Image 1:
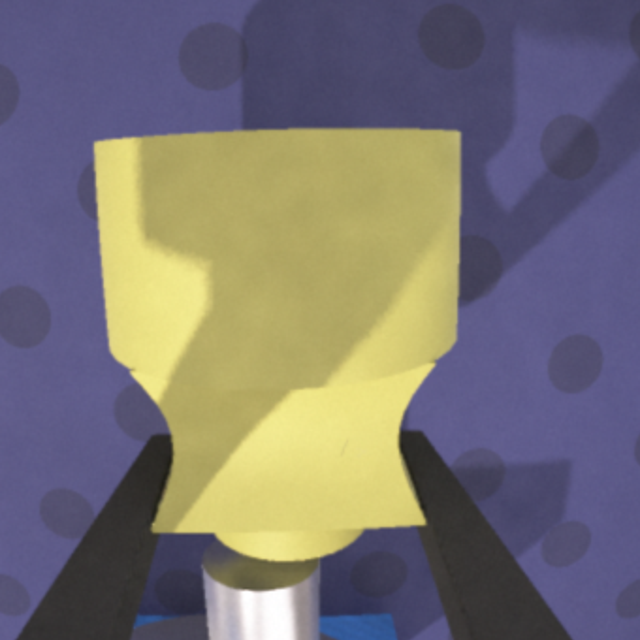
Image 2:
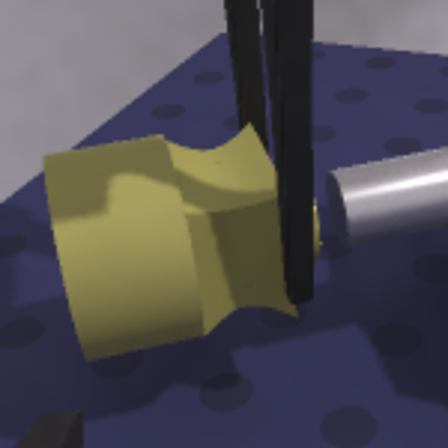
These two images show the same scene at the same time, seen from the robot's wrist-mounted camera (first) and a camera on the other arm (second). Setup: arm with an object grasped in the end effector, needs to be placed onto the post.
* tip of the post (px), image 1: (260, 557)
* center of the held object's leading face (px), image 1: (289, 516)
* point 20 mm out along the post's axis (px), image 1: (256, 453)
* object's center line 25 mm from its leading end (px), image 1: (284, 379)
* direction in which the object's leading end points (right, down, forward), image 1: [0.02, 0.97, 0.26]
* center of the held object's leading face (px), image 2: (305, 211)
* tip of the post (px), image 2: (336, 209)
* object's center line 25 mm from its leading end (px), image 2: (213, 229)
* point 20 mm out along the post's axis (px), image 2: (261, 225)
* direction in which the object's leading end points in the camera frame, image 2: [0.96, -0.20, 0.18]
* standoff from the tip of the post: 7.1 mm
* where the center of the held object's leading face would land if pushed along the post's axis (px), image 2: (331, 205)
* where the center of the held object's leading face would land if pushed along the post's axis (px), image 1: (289, 551)
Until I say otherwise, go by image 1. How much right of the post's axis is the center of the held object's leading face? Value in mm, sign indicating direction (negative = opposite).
+5.0
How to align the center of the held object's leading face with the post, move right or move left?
left
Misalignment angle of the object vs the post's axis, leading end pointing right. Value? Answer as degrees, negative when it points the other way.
+1
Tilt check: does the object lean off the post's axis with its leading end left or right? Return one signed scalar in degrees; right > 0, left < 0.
+1
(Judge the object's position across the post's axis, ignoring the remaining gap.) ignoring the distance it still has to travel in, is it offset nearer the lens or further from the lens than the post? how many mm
further from the lens, 1.7 mm
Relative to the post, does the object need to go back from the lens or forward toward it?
Forward toward the lens, 1.7 mm.
